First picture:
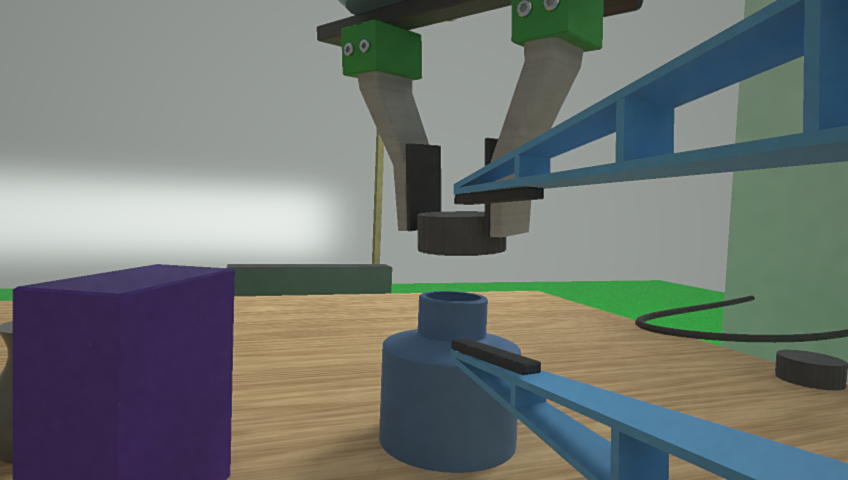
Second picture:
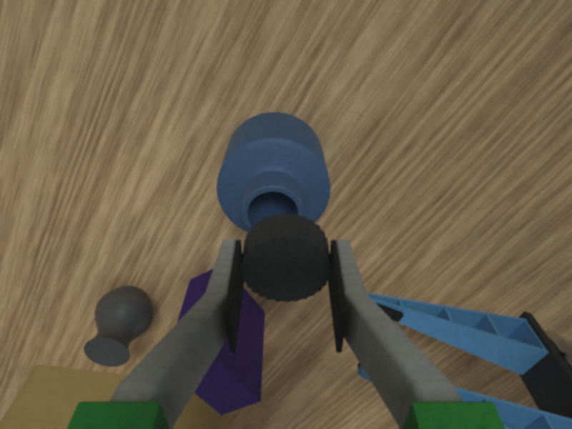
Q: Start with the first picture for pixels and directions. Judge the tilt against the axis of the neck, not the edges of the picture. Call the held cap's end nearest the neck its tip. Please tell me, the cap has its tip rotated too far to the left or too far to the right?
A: Too far to the right.
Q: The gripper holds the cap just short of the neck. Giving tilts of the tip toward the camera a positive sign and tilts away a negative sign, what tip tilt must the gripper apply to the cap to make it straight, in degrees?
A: +3.1°
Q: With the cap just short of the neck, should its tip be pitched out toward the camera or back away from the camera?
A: Out toward the camera
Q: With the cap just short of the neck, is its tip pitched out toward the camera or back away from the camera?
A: Back away from the camera
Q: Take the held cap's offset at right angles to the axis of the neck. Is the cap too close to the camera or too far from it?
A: Too close
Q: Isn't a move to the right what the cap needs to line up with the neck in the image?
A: No
